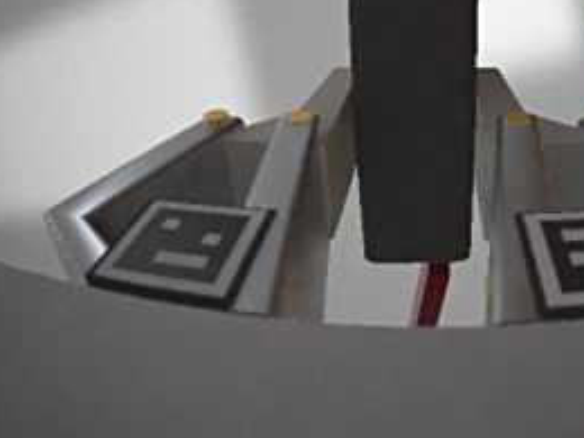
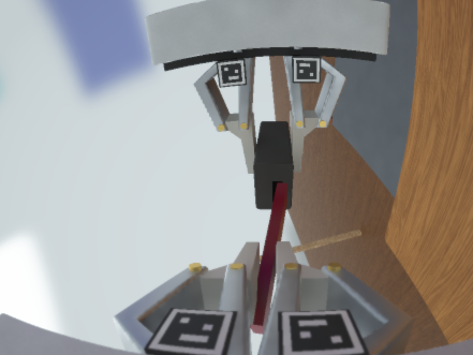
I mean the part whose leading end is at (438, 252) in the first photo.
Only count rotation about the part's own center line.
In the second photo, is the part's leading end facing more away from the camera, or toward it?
away
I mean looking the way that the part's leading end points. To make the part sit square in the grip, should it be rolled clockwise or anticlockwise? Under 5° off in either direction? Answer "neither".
neither
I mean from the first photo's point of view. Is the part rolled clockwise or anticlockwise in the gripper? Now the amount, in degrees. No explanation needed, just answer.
2° clockwise
